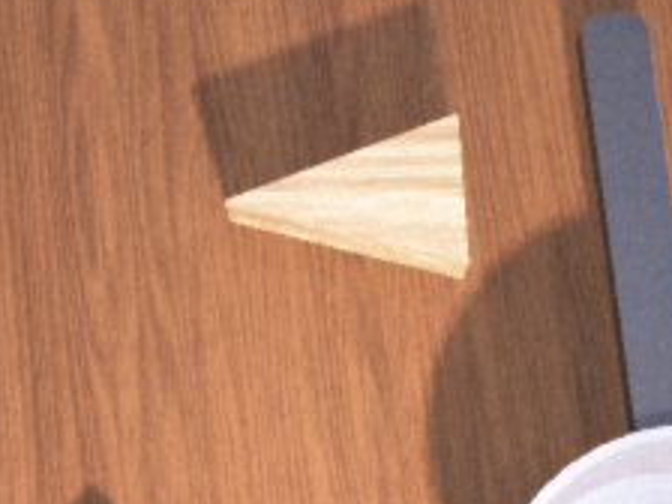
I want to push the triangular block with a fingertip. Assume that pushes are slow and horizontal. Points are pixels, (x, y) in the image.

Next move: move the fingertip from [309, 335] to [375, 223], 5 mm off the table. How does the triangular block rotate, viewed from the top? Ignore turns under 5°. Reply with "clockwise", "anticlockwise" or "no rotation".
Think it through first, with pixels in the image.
In the image, it goes mostly up.
The center of mass is at [382, 202]. Projected to the push's height, it's at [381, 209].
The push's line passes through the center of mass.
Pushing up, through the center of mass, slides it with almost no turn.
Answer: no rotation
